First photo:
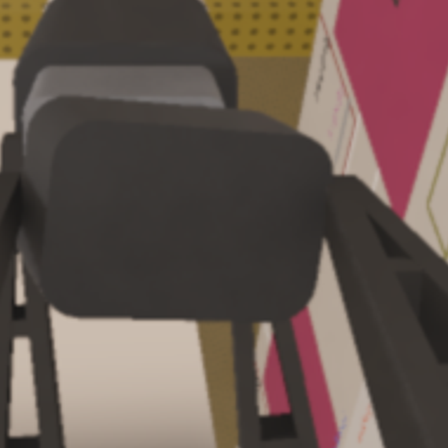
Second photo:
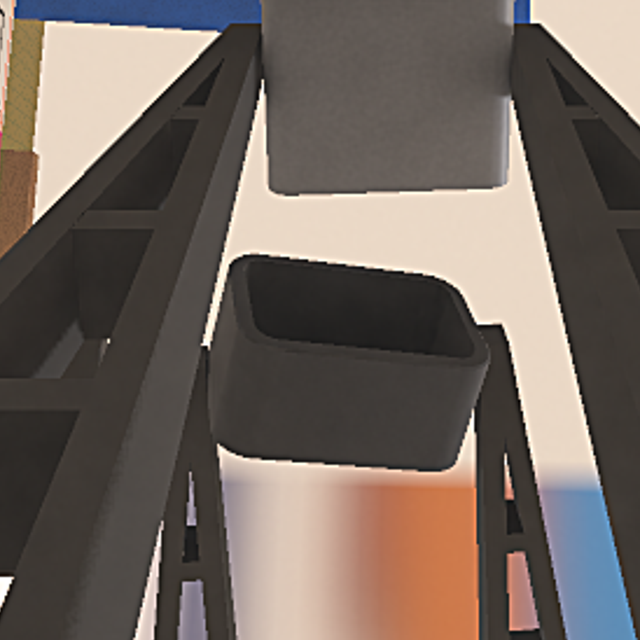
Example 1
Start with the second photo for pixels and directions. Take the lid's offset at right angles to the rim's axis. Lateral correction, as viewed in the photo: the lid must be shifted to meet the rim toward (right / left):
Right
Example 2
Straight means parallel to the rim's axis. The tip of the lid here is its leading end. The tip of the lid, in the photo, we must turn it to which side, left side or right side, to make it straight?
left
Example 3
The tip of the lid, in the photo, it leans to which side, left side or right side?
right
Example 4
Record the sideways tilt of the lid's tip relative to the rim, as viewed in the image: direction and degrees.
Right, 14°
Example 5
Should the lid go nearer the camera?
Yes
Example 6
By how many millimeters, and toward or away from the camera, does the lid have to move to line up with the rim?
0.9 mm toward the camera.
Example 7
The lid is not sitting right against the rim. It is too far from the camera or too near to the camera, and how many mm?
Too far from the camera, by 0.9 mm.
